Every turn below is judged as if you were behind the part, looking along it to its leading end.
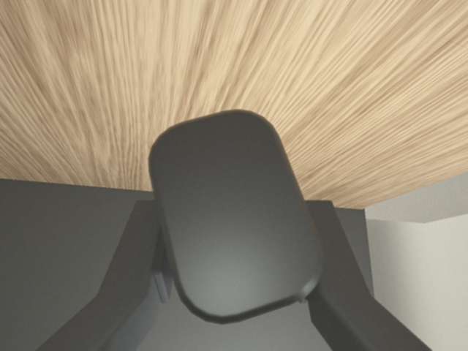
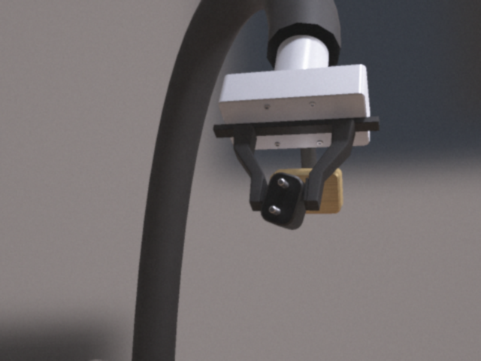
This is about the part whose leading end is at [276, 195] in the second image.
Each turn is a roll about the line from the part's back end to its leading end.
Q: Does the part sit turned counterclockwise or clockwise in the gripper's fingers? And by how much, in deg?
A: Counterclockwise, 17 deg

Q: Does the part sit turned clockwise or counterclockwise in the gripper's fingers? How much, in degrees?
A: Counterclockwise, 17 deg
